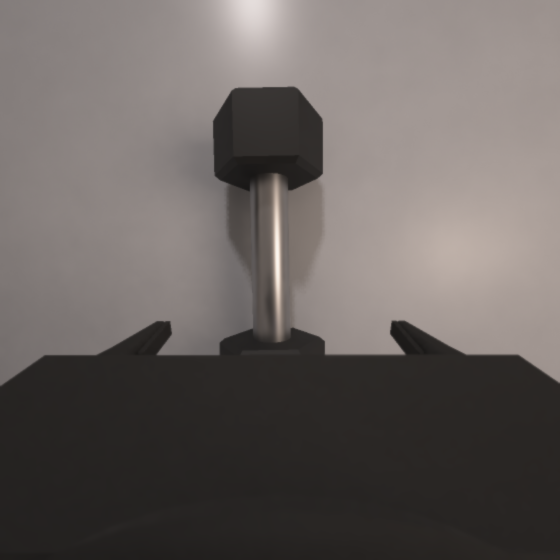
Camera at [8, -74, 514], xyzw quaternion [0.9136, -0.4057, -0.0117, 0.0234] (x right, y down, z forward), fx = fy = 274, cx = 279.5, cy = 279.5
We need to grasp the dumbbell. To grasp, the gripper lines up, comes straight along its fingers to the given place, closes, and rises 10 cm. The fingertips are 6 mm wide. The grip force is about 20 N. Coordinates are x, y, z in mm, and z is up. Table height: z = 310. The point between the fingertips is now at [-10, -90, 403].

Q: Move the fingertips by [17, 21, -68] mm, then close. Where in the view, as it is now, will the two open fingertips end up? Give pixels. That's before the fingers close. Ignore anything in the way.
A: [205, 262] and [342, 262]

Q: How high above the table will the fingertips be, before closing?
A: 26 mm

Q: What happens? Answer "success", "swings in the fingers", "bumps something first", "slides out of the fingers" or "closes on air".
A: success

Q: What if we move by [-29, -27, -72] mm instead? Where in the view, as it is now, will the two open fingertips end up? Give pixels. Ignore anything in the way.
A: [216, 361] and [347, 361]

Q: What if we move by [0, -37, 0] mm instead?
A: [238, 386] and [454, 385]

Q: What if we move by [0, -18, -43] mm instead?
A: [225, 331] and [382, 330]

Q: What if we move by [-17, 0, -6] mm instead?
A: [150, 353] and [356, 353]

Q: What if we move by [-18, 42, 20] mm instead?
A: [16, 295] and [285, 294]

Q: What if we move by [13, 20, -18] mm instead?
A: [172, 270] and [362, 269]
